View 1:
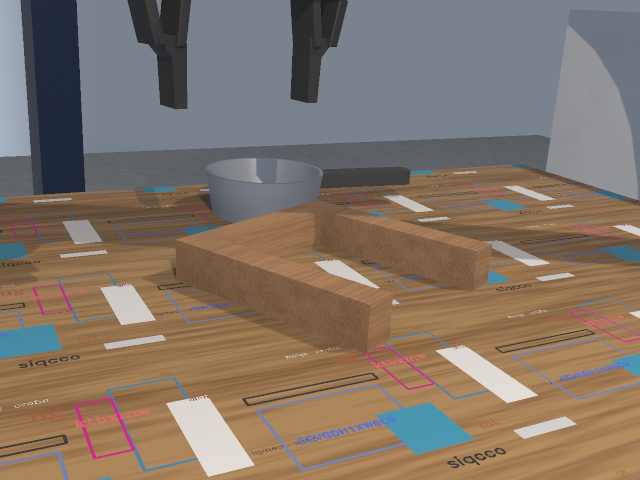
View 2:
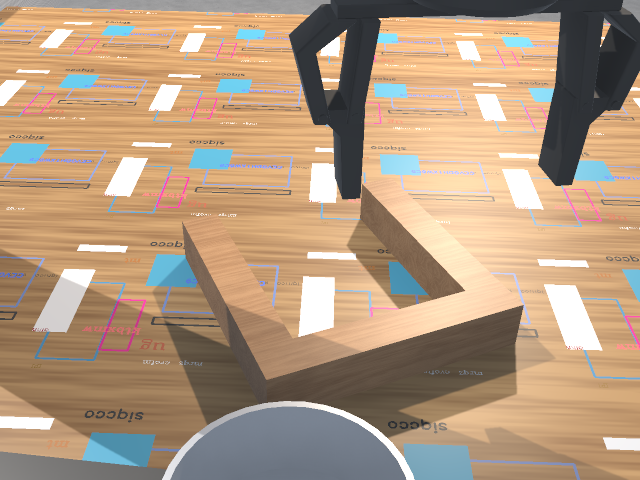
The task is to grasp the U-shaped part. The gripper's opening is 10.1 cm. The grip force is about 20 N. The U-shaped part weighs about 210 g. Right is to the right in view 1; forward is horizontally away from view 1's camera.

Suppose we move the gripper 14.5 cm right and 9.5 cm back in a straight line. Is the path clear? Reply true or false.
true
